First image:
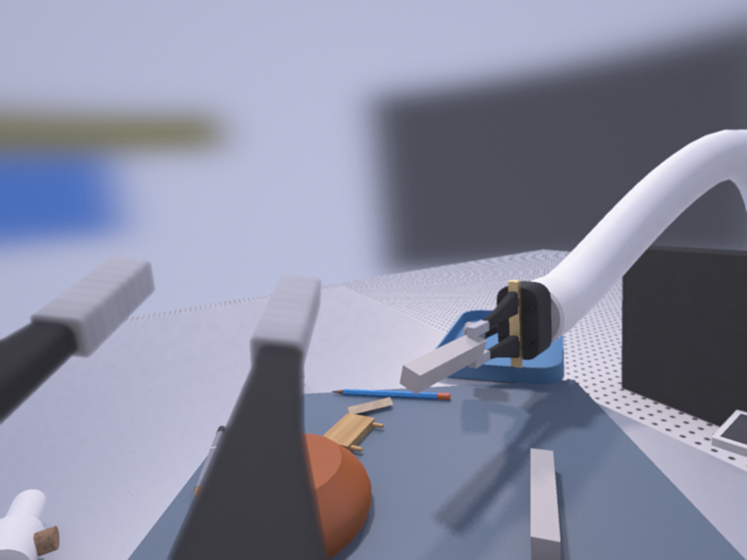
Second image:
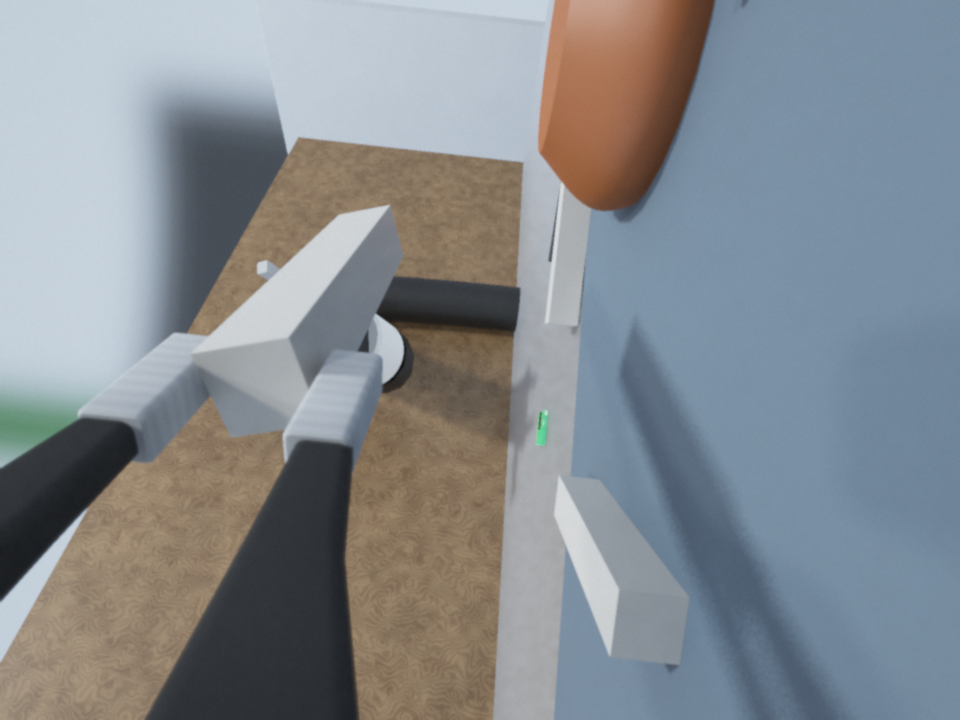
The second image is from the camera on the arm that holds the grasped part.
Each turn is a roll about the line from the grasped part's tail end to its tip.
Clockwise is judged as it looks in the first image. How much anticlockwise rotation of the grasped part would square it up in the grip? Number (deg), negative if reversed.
17
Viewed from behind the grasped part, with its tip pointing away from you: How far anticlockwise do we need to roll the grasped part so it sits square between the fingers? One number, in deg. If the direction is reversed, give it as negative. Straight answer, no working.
-17
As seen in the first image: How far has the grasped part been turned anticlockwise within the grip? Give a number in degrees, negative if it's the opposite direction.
-17
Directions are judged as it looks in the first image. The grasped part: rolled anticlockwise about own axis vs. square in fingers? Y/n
No
